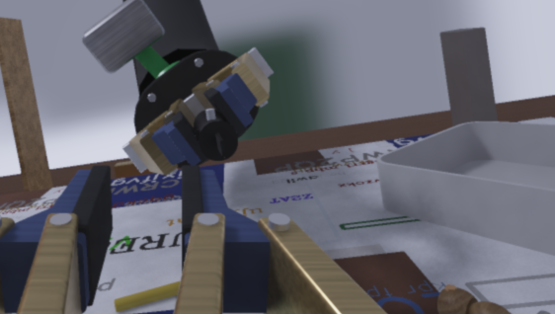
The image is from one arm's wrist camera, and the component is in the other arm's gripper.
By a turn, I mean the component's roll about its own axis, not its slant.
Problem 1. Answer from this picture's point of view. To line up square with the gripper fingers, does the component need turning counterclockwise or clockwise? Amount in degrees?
counterclockwise, 27°

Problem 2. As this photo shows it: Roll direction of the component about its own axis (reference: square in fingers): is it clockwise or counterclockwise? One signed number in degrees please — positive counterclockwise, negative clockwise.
-27
